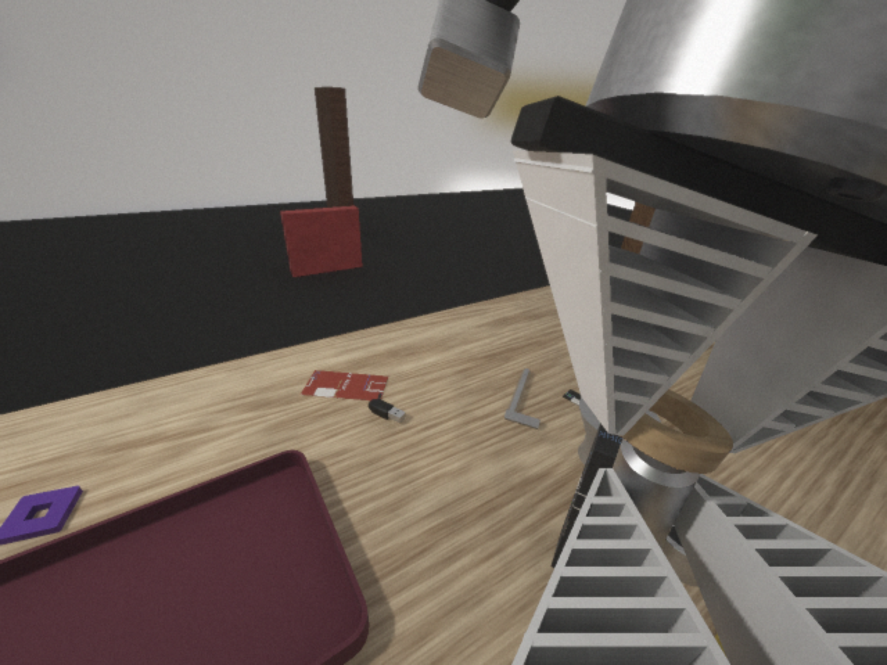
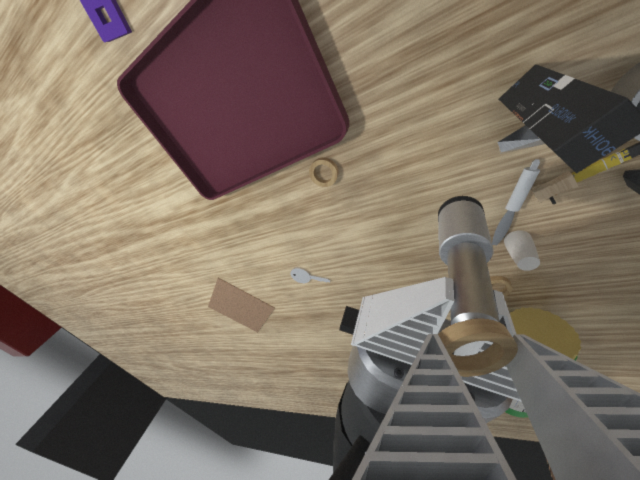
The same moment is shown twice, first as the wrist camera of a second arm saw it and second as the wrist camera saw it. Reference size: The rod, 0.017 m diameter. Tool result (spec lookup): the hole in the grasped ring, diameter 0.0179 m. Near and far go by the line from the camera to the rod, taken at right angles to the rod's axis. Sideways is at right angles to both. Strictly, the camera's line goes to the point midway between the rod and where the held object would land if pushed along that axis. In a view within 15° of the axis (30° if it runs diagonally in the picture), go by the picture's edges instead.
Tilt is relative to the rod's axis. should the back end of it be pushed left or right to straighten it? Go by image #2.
left
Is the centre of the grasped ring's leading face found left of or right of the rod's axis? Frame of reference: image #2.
left
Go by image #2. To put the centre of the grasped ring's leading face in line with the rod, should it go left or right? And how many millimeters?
right, 2.6 mm
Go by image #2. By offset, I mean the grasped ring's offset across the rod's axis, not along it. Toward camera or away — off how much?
2.2 mm toward the camera.
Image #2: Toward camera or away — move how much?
2.2 mm away from the camera.
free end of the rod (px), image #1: (661, 451)
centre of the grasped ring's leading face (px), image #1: (653, 429)
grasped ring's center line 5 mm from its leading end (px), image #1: (664, 411)
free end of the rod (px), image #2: (475, 330)
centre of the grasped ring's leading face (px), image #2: (469, 341)
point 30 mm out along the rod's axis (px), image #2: (486, 414)
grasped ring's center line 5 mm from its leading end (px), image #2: (475, 354)
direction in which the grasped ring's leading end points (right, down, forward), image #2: [0.02, -0.57, 0.82]
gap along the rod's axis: 6.5 mm
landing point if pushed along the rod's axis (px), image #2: (467, 327)
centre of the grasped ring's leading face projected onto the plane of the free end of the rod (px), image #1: (645, 448)
